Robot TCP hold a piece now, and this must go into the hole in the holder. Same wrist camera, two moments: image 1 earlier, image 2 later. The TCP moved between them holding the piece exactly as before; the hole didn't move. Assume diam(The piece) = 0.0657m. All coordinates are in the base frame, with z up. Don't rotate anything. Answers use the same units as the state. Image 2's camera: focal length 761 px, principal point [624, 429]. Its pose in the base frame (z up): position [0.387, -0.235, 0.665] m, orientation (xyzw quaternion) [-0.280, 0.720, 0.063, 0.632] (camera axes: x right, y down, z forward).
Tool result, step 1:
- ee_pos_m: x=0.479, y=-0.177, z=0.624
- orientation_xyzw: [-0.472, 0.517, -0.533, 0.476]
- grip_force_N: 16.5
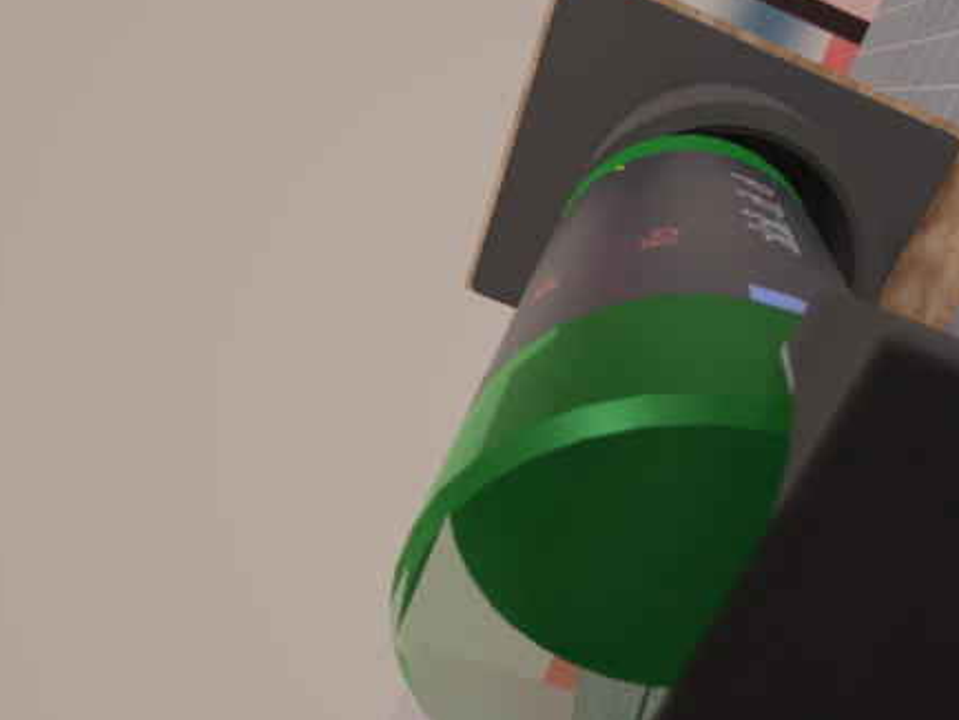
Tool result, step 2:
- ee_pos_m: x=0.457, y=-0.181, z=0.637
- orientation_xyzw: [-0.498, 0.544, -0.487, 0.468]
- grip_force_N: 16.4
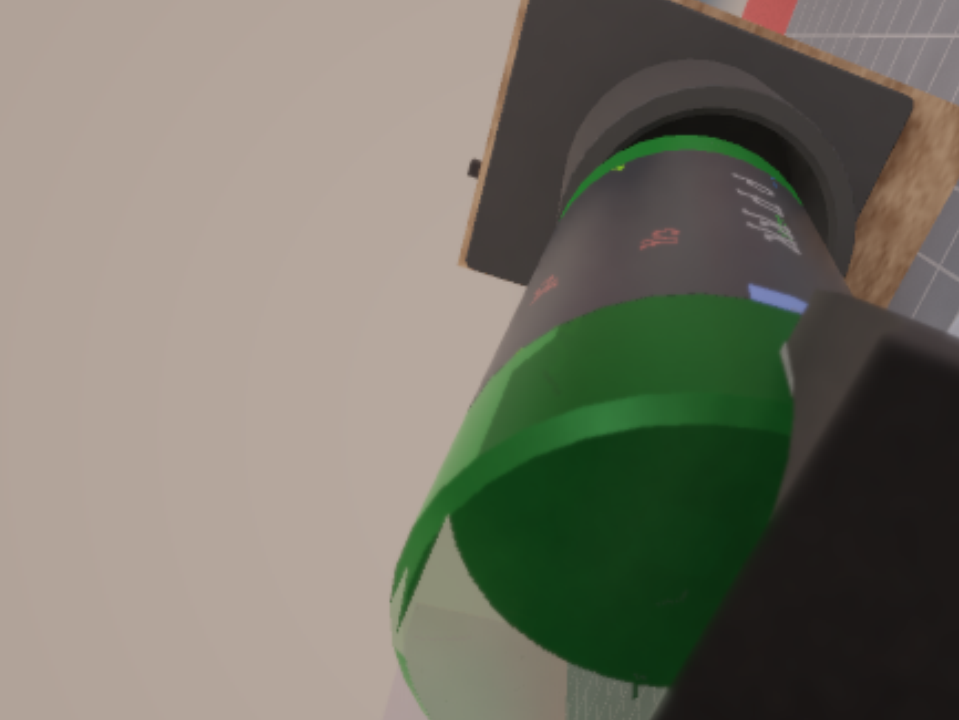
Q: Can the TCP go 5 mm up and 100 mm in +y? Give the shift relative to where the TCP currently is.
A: x=0.000, y=0.100, z=0.005
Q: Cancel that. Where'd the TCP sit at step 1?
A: x=0.479, y=-0.177, z=0.624
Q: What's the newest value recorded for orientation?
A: [-0.498, 0.544, -0.487, 0.468]
